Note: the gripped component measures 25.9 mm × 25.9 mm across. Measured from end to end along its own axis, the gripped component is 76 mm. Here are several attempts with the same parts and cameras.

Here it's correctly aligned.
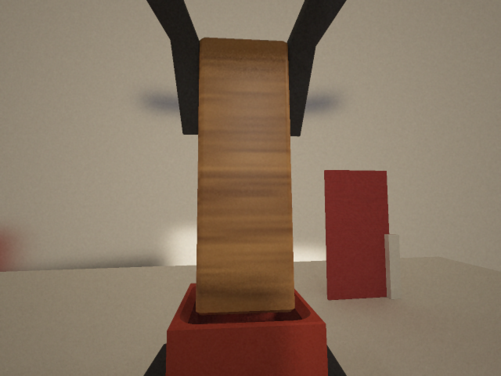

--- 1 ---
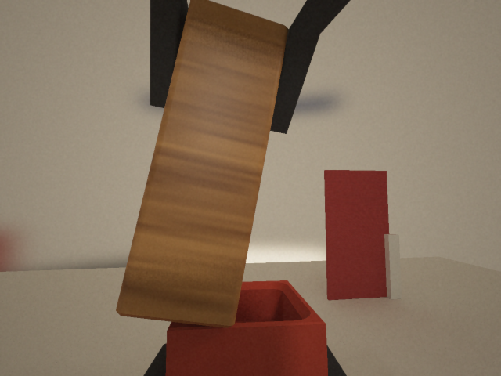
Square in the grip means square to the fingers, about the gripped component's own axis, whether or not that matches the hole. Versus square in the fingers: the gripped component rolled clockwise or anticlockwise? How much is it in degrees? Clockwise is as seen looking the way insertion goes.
6° anticlockwise
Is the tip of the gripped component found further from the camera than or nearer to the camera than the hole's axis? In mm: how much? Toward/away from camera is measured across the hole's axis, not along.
8.5 mm nearer
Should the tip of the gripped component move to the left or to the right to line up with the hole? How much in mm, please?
17.6 mm right
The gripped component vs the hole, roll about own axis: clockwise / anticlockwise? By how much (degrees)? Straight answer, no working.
6° anticlockwise
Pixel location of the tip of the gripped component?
(180, 301)
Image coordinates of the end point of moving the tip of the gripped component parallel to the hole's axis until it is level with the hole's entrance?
(180, 312)

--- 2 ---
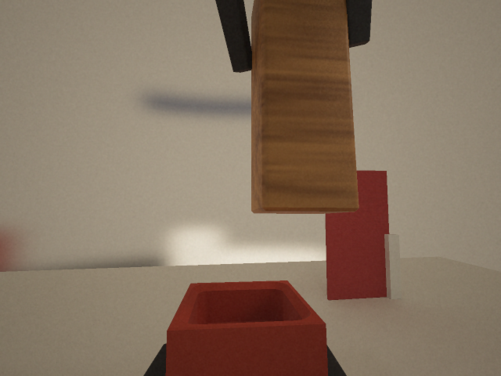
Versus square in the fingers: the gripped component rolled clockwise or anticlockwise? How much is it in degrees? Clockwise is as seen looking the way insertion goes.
25° anticlockwise
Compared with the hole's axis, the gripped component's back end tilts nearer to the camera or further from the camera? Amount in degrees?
2° further
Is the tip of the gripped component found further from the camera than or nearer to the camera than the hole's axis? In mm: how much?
1.4 mm nearer
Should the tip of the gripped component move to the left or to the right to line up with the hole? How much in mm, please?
17.1 mm left
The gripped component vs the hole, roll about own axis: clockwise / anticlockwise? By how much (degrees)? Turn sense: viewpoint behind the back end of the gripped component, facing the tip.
1° anticlockwise
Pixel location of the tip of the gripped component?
(297, 212)
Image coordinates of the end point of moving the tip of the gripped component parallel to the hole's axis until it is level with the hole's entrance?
(300, 301)

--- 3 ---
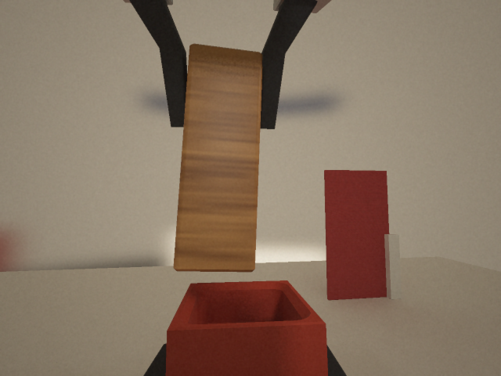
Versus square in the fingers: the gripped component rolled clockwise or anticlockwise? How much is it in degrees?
4° anticlockwise
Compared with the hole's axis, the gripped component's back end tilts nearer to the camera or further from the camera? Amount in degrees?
0°
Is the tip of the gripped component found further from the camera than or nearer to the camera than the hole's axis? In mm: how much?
14.4 mm further
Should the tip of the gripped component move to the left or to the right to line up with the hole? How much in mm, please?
9.5 mm right
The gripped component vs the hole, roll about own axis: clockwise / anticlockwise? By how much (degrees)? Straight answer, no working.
4° anticlockwise
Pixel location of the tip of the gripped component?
(214, 263)
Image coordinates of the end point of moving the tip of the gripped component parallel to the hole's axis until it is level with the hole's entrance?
(214, 285)

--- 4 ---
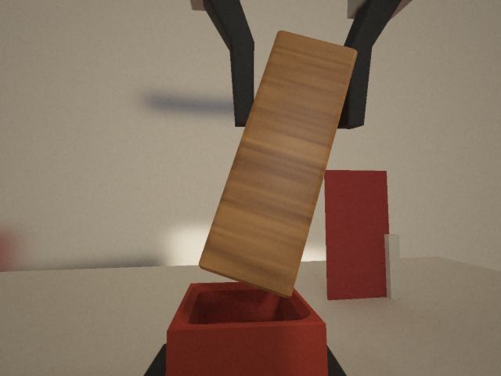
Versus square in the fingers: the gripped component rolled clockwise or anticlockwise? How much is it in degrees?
6° clockwise
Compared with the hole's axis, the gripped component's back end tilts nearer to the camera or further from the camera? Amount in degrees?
4° further
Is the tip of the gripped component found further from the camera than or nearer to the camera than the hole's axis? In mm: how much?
0.0 mm
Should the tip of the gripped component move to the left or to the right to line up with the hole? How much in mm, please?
0.4 mm left
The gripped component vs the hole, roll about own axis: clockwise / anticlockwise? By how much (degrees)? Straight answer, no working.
6° clockwise
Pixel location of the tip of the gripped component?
(244, 275)
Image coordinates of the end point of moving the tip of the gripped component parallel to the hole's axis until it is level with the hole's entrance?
(244, 298)

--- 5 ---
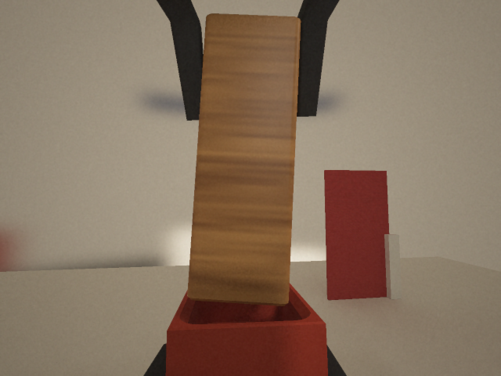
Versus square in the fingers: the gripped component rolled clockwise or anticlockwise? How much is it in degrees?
6° clockwise
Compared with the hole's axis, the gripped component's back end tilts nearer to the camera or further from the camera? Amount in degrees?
3° nearer
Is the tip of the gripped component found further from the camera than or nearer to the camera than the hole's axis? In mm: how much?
1.8 mm nearer
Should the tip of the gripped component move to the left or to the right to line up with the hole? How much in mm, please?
1.1 mm right
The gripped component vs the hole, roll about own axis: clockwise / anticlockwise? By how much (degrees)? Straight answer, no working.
5° clockwise
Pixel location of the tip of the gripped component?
(239, 286)
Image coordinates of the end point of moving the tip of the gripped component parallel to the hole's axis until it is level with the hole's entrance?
(239, 300)

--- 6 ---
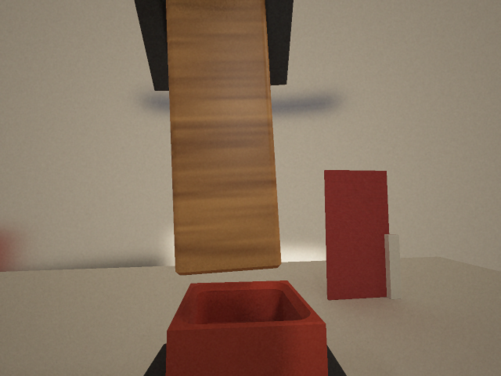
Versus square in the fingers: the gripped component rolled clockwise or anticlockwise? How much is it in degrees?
9° anticlockwise
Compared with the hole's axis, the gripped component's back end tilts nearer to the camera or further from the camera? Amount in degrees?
2° nearer
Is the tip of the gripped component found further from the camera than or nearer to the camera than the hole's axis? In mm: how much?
5.3 mm nearer
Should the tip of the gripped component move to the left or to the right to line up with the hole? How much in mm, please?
4.2 mm right
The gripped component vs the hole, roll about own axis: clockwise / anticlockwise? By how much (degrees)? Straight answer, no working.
0°
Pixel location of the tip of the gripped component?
(228, 260)
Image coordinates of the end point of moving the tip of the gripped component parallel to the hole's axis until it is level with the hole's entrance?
(228, 304)
